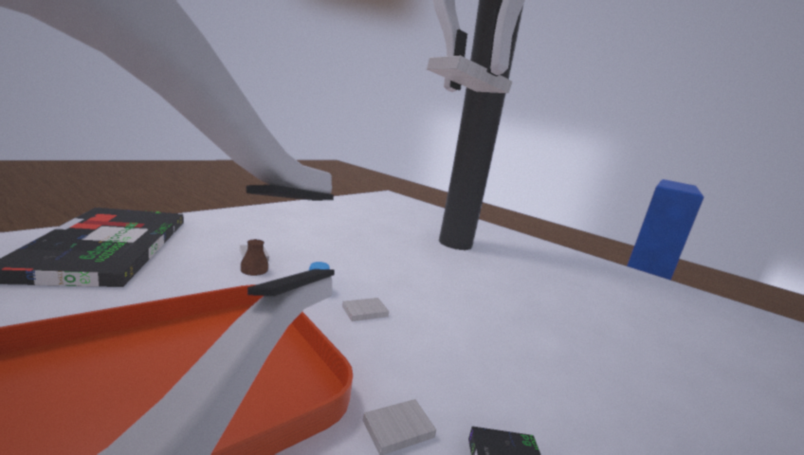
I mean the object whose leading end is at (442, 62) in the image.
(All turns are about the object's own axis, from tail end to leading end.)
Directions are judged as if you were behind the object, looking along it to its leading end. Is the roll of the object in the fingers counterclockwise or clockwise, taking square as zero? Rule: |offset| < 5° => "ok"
counterclockwise

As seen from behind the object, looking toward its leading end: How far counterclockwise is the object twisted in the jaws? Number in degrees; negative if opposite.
16

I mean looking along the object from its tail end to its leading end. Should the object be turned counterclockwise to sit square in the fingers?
no

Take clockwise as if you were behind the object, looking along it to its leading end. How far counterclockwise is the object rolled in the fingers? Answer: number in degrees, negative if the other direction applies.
16
